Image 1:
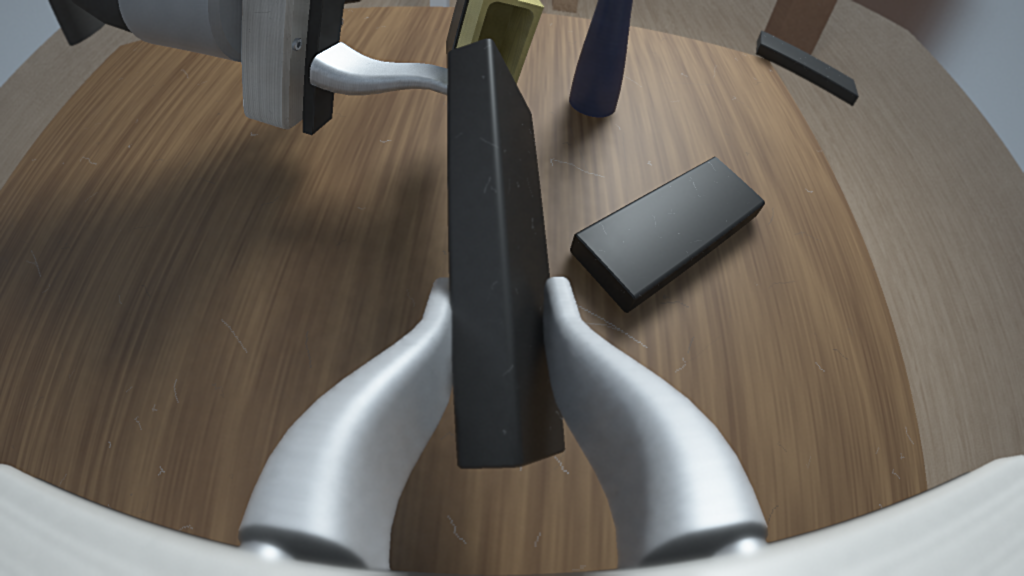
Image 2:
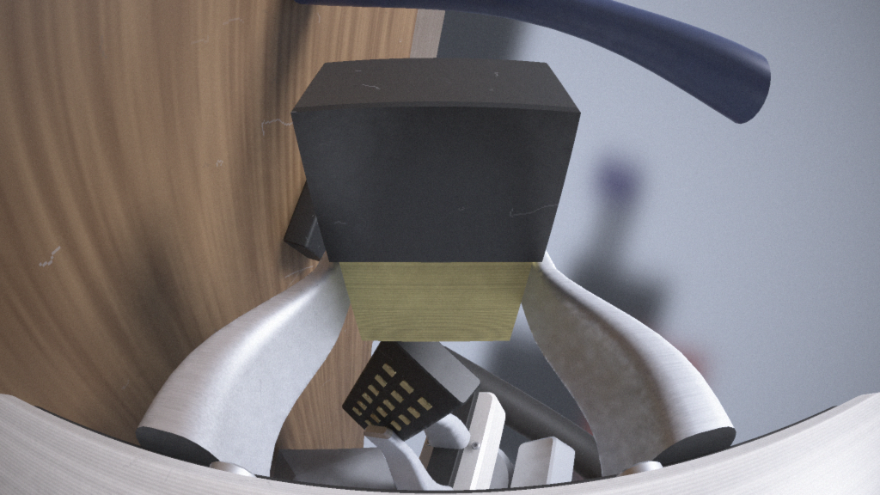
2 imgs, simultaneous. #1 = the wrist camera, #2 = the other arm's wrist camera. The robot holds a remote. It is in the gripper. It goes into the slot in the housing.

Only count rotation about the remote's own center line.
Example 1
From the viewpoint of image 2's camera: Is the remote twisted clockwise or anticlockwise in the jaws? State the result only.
clockwise

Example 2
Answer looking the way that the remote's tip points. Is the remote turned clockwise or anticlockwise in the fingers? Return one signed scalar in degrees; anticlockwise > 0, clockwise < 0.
20

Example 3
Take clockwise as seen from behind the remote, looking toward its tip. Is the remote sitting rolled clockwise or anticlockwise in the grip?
anticlockwise

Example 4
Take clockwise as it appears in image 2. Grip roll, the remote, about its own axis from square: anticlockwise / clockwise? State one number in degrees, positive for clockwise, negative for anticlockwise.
20

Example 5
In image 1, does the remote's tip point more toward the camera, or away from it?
away
